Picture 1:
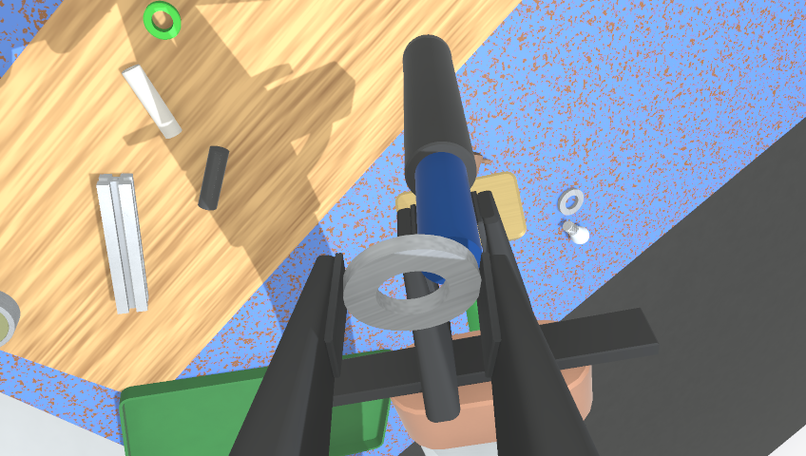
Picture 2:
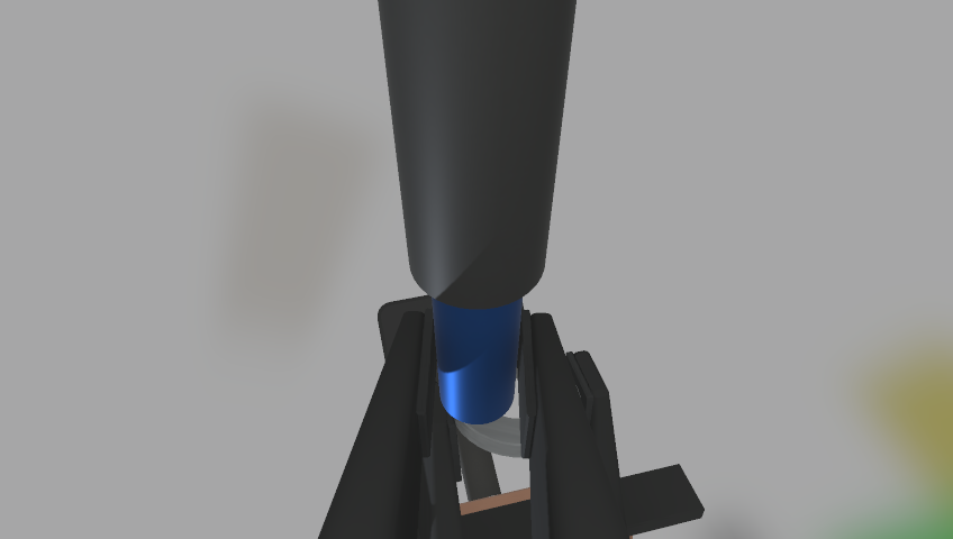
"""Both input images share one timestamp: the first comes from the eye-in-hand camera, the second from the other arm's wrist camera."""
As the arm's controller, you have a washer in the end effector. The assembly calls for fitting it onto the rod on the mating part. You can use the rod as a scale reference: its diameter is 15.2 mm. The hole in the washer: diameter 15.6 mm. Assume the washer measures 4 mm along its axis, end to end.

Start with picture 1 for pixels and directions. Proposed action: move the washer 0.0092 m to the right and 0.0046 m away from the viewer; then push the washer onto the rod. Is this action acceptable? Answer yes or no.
No. Tilt the washer's rear end 5° to the left and 10° toward the viewer, pivoting on its leading end. Then make that move, and guide it straight on.

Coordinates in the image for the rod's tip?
x=451, y=261

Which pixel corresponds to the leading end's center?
x=410, y=278

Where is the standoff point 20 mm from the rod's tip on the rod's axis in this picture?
x=458, y=327

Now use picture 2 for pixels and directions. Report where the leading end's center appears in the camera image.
x=515, y=390

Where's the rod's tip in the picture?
x=477, y=391

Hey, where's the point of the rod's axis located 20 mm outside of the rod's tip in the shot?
x=477, y=438

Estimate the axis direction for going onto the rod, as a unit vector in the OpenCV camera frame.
[0.00, -0.69, -0.73]

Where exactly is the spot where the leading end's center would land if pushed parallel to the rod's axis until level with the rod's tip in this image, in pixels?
x=517, y=366

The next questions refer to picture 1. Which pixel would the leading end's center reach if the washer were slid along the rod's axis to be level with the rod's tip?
x=410, y=249

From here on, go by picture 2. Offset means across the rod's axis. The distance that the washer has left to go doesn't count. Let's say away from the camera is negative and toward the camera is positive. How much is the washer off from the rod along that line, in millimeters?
-6.4 mm

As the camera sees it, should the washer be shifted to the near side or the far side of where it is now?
the near side
